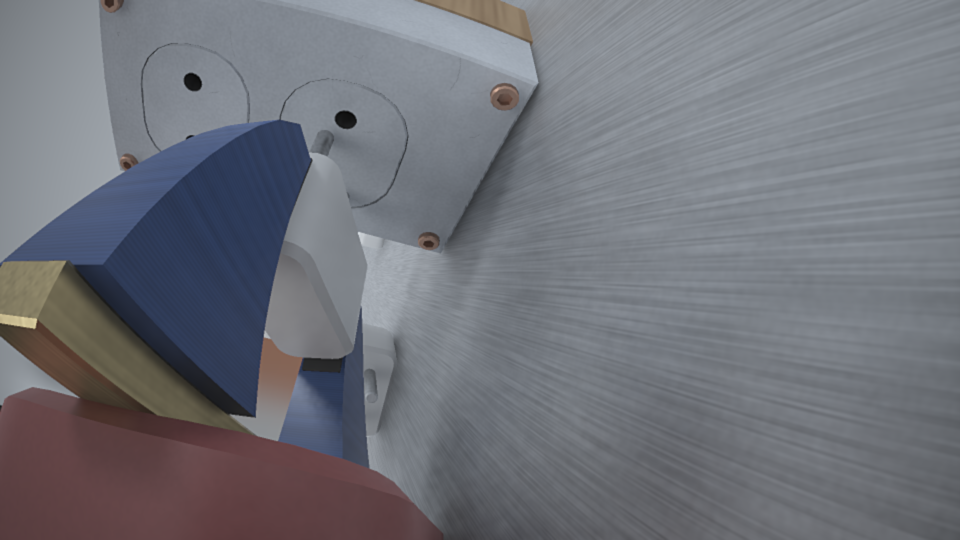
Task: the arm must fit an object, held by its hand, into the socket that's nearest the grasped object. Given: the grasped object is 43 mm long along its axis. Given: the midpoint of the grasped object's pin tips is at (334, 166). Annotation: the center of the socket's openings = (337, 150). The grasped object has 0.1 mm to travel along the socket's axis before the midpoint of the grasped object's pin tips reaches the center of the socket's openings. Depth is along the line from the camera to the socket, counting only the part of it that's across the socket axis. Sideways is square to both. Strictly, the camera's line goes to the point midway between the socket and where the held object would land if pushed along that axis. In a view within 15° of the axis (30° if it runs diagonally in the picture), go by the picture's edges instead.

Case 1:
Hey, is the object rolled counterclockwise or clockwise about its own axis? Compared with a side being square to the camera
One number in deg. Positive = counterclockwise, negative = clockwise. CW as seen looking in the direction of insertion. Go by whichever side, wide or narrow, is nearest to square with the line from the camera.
28

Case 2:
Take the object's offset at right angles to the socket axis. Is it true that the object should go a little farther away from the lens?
No

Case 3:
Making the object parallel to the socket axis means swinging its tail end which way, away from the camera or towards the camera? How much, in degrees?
0°

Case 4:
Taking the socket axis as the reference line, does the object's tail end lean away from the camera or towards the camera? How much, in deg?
0°

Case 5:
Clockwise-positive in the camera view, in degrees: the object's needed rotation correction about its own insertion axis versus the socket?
23°
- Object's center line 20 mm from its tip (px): (314, 224)
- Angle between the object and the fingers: 0°
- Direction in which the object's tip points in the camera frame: [0.00, -0.79, 0.61]
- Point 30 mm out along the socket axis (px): (306, 243)
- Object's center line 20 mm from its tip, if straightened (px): (314, 224)
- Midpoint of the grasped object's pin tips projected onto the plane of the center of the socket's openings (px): (334, 166)
